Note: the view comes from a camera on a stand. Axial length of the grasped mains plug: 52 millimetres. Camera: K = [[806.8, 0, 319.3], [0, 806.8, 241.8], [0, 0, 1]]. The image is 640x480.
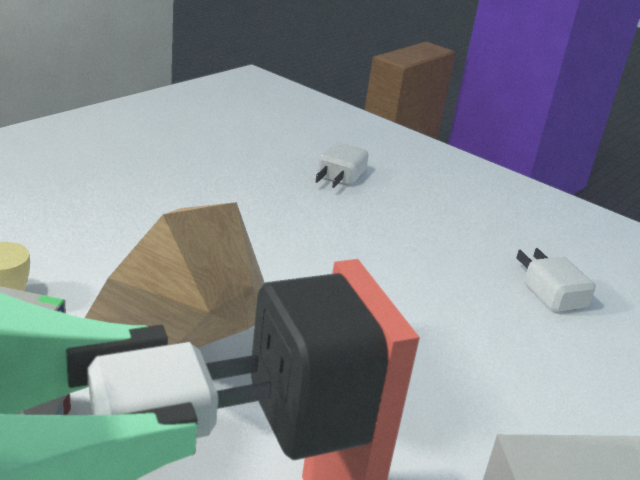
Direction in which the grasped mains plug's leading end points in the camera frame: [0.92, -0.11, 0.37]
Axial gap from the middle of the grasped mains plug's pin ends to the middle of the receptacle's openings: 6.9 mm
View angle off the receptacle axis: 72 deg
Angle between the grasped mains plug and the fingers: 1 deg
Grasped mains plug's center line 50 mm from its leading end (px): [102, 405]
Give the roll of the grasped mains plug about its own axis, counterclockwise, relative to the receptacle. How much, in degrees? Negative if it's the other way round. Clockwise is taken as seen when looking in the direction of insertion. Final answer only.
-2
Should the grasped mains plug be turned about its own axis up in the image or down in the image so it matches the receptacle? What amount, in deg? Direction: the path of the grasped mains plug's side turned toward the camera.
Up, 2 deg
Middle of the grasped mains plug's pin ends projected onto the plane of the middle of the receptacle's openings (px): [284, 372]
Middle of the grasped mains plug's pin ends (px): [263, 376]
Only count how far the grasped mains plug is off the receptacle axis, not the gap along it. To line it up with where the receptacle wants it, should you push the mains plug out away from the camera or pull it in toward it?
Push out
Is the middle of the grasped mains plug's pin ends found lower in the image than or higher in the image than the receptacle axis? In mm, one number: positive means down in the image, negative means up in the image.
6.1
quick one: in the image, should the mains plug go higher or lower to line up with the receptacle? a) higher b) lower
a
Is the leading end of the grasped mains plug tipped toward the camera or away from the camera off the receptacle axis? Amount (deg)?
Toward, 1 deg
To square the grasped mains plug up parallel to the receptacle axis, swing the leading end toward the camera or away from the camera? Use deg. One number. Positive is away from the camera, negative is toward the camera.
1
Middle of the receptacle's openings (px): [274, 354]
